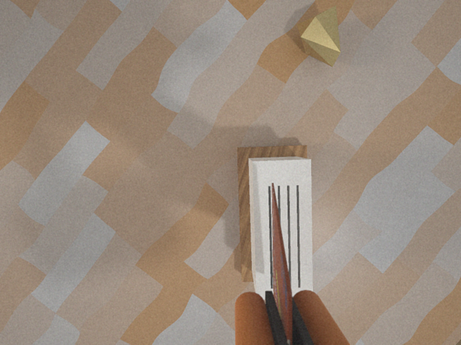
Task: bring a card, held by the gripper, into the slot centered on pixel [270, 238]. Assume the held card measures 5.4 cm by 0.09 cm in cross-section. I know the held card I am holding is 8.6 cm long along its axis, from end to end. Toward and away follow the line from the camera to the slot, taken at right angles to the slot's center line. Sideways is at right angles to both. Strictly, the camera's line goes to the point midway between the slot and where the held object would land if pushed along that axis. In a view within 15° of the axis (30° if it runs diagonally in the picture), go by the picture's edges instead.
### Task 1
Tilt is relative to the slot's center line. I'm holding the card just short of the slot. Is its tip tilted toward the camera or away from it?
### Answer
Toward the camera.

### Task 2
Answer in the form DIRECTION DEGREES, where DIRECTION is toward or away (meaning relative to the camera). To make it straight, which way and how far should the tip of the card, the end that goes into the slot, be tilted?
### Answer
away 5

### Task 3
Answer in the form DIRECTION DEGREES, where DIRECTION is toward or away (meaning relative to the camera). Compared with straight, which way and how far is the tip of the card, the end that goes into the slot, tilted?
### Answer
toward 5

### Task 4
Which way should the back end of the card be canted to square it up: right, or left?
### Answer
It should be canted right.

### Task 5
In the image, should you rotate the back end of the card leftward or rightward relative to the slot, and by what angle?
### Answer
Rightward, 7°

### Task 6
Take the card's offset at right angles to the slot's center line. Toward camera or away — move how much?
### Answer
4.1 mm away from the camera.

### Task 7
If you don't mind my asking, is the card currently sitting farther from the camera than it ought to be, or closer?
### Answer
closer
